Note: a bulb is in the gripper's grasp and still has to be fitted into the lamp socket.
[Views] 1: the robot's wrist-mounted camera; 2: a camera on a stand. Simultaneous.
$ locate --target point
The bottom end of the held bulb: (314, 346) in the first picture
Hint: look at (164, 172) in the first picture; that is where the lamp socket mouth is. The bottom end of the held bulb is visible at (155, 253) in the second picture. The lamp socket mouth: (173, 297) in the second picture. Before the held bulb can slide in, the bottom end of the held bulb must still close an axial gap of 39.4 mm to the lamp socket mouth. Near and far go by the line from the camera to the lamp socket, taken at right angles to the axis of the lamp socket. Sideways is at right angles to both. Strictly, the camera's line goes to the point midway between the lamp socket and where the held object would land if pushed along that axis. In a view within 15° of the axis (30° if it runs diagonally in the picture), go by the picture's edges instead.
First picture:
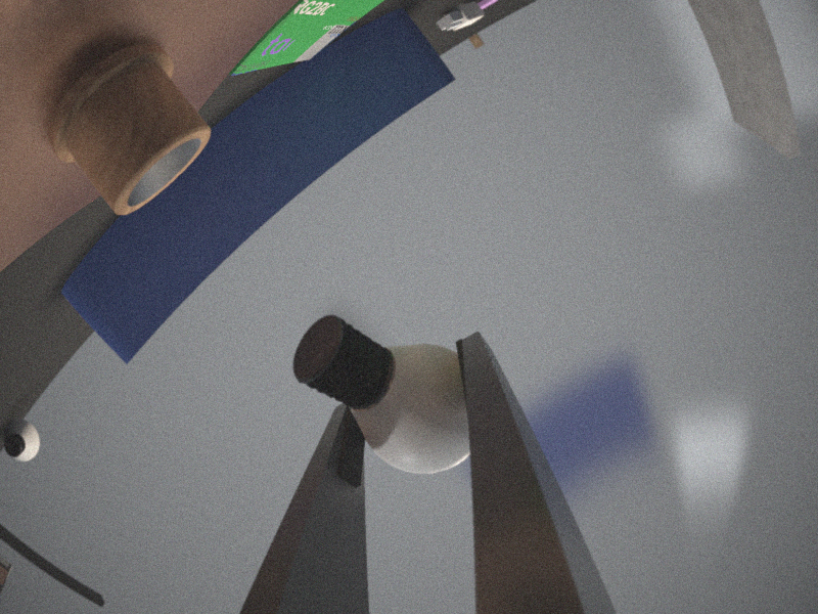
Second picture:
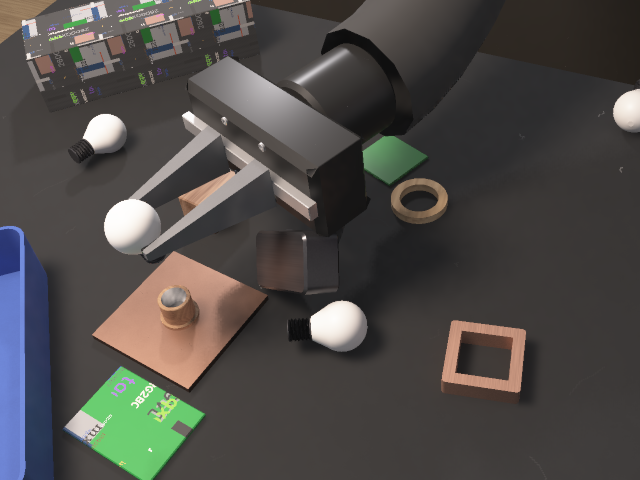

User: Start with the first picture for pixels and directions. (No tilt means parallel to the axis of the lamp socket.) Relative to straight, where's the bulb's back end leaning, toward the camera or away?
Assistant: It's leaning away from the camera.

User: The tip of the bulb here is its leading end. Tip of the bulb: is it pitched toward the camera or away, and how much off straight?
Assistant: Toward, 8°

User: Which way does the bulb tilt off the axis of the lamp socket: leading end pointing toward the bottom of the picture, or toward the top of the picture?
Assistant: down

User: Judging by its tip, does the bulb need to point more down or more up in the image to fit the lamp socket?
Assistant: up

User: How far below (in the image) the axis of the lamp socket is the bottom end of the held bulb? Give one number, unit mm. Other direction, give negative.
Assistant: 0.7

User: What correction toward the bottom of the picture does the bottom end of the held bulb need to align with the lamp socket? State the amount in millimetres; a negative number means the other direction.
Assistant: -0.7
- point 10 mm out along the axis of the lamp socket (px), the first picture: (201, 217)
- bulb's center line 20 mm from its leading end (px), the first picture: (389, 389)
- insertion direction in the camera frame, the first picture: [-0.57, -0.70, -0.42]
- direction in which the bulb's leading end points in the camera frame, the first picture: [-0.64, -0.51, -0.58]
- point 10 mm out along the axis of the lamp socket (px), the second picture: (169, 287)
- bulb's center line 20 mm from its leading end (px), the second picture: (141, 237)
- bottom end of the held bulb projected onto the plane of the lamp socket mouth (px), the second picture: (172, 296)
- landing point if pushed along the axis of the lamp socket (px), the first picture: (161, 176)
